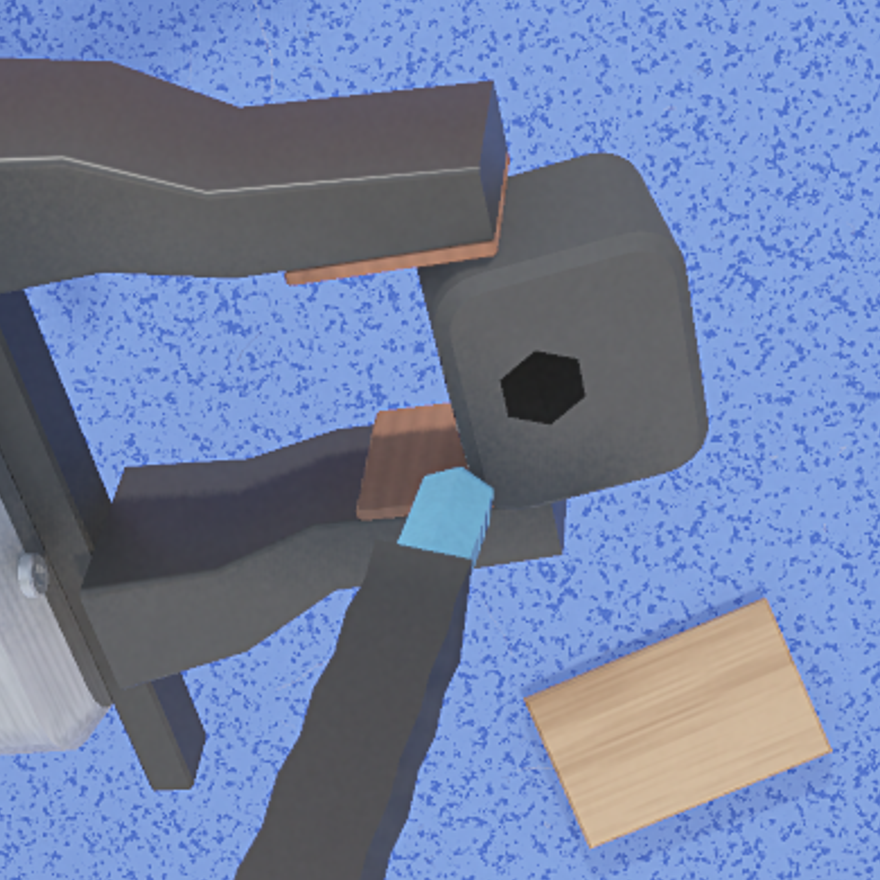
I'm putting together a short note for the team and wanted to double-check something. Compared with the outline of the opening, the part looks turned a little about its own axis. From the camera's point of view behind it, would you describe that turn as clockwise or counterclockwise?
Clockwise
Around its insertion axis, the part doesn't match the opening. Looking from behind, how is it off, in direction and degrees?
Clockwise by 17°
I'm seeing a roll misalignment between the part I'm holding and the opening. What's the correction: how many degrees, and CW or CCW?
17° CCW
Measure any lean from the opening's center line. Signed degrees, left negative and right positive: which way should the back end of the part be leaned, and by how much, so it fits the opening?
+20°
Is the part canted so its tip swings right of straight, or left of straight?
Right
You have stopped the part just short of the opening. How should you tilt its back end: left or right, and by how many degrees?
Right, 20°
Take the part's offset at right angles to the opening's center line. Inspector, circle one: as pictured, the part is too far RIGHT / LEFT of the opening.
Left
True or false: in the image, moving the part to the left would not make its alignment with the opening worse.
False
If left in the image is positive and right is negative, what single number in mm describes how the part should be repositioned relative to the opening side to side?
-11 mm
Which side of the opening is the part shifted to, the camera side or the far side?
The far side, 8 mm.
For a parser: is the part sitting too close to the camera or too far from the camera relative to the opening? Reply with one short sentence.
It is too far from the camera.
